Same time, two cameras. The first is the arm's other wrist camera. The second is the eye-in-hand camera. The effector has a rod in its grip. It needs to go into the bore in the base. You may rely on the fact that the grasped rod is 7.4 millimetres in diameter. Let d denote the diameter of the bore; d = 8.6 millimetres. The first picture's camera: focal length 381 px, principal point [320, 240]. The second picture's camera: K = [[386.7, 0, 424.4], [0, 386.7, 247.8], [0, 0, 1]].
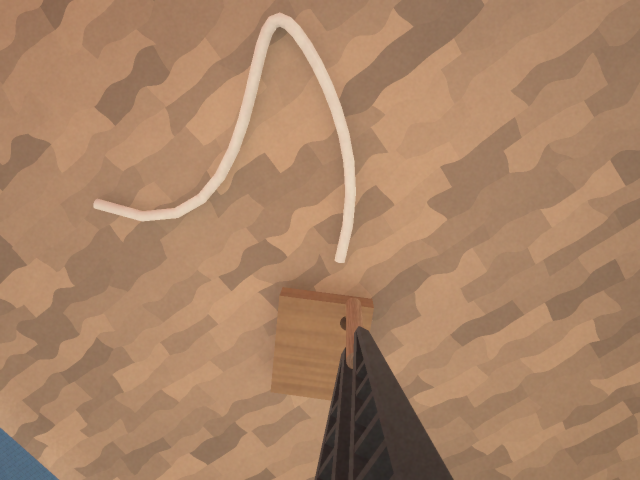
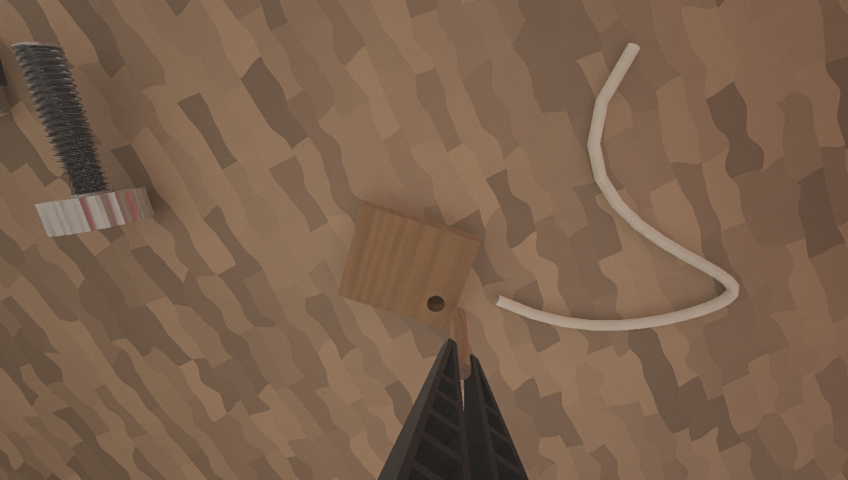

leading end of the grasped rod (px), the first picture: [353, 304]
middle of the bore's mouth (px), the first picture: [348, 323]
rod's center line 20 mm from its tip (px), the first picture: [354, 325]
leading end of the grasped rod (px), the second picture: [457, 314]
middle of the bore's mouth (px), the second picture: [435, 304]
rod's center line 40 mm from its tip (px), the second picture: [460, 361]
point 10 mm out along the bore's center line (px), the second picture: [435, 313]
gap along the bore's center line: 2.1 mm
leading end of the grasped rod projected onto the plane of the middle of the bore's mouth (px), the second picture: [457, 312]
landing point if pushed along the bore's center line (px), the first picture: [353, 302]
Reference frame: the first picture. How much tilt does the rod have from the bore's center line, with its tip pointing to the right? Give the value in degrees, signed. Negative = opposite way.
0
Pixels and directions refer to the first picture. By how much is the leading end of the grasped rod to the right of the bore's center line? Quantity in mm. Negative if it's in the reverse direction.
2.6
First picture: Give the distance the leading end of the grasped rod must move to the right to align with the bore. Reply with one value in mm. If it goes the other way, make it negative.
-2.6
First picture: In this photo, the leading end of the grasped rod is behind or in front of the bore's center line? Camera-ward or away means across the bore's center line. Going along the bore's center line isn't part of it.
in front
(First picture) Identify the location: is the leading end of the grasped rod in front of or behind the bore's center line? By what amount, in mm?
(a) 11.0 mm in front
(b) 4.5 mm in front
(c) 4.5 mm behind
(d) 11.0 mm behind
a
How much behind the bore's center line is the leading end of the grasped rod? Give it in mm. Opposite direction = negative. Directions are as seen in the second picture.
4.1
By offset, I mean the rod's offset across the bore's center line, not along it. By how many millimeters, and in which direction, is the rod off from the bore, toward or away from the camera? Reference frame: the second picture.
4.1 mm away from the camera
